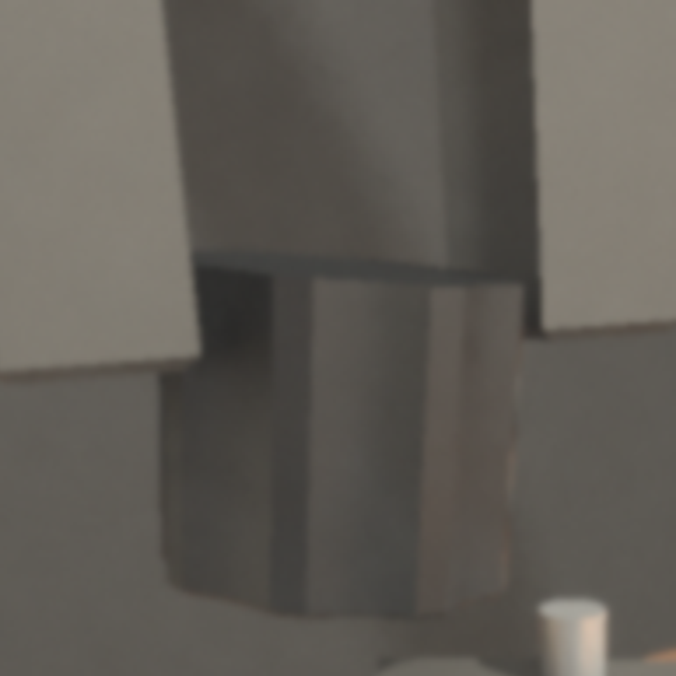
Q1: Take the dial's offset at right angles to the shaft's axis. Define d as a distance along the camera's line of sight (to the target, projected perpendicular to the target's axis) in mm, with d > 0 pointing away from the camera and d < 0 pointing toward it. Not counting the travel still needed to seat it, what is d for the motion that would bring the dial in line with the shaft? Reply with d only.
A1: -3
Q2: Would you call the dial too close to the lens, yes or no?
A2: No
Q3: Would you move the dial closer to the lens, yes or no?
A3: Yes
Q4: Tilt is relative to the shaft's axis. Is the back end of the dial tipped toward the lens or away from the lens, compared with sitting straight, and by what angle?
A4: Away from the lens, 2°
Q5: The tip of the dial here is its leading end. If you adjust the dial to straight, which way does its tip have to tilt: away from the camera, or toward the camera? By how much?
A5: Away from the camera, 2 degrees
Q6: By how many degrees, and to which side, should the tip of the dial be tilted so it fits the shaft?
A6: 5° to the right
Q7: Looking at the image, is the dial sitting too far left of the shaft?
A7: Yes
